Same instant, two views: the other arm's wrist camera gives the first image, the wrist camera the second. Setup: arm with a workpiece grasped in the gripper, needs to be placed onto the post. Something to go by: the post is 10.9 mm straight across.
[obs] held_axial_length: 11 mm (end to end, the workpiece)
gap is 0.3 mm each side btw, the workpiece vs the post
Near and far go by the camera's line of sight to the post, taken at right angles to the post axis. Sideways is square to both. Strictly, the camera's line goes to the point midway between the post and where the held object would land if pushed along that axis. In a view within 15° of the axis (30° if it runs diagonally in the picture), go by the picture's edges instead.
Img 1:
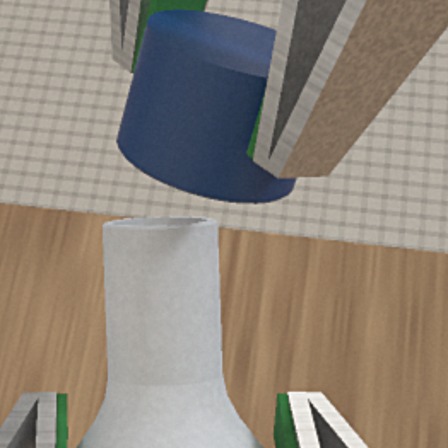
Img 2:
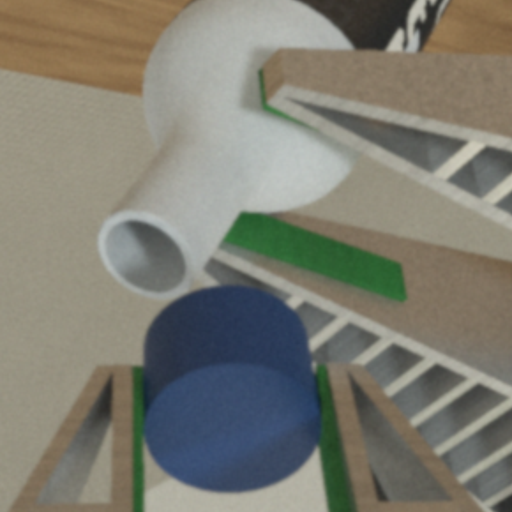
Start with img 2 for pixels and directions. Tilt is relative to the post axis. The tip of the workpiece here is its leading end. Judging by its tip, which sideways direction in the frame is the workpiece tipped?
Left
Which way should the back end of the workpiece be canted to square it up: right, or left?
It should be canted left.
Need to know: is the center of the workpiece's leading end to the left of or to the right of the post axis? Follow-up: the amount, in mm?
right, 11.5 mm
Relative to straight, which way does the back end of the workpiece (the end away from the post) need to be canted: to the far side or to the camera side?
Far side
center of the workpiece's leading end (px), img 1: [204, 163]
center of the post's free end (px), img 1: [159, 221]
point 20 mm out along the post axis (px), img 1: [152, 10]
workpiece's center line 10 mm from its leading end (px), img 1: [235, 57]
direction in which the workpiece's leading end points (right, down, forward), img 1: [-0.23, 0.90, 0.38]
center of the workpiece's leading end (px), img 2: [225, 347]
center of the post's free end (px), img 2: [145, 256]
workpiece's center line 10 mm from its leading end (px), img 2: [231, 420]
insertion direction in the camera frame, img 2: [0.43, -0.53, 0.73]
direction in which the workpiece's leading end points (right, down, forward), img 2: [0.01, -0.55, 0.83]
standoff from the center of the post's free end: 5.8 mm
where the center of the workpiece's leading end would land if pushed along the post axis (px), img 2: [247, 311]
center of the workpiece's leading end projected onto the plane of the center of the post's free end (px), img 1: [206, 230]
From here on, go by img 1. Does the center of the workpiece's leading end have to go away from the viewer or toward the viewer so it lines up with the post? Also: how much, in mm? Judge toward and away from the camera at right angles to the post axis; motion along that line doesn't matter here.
away, 10.8 mm
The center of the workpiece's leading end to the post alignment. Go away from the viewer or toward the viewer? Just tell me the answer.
away
